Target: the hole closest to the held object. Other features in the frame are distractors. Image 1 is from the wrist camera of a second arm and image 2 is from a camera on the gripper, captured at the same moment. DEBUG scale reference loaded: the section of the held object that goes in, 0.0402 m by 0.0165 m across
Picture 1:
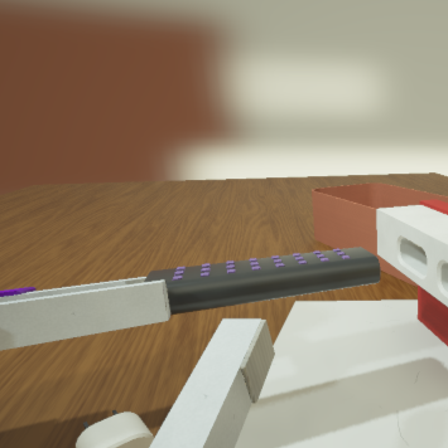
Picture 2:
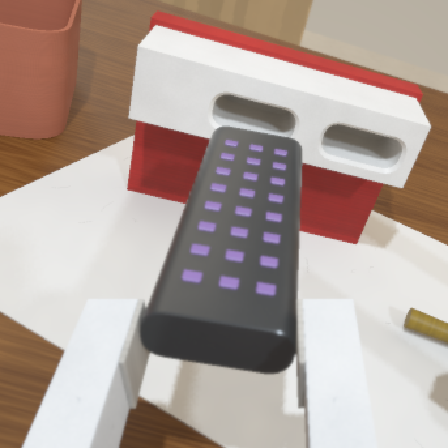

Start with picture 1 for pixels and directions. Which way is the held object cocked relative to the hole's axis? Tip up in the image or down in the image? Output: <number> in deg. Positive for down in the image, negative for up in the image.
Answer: 1
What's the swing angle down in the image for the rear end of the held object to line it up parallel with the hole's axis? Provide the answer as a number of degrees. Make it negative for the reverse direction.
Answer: 1
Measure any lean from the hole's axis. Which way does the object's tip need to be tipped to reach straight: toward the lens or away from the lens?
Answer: Away from the lens, by 2°.
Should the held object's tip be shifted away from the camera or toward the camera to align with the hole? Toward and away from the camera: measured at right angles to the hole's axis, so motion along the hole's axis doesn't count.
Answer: away
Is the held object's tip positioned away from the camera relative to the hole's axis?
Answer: no
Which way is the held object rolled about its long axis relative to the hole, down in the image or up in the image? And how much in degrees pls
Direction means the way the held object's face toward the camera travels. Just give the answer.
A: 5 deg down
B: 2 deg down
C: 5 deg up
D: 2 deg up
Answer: C
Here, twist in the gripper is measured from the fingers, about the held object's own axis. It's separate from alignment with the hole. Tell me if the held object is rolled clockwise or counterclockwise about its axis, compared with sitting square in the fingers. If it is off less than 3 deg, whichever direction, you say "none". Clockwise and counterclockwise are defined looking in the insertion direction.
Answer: clockwise
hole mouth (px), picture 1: [410, 256]
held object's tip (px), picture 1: [369, 264]
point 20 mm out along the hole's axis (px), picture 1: [382, 260]
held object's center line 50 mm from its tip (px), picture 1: [284, 275]
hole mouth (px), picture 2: [253, 119]
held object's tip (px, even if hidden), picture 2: [256, 148]
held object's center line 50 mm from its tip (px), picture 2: [244, 209]
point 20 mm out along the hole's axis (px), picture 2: [251, 137]
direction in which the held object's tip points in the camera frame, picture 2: [0.05, -0.54, 0.84]
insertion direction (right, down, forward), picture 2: [0.02, -0.54, 0.84]
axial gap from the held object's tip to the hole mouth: 29.8 mm
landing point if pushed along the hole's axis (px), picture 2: [259, 121]
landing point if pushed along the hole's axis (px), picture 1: [412, 257]
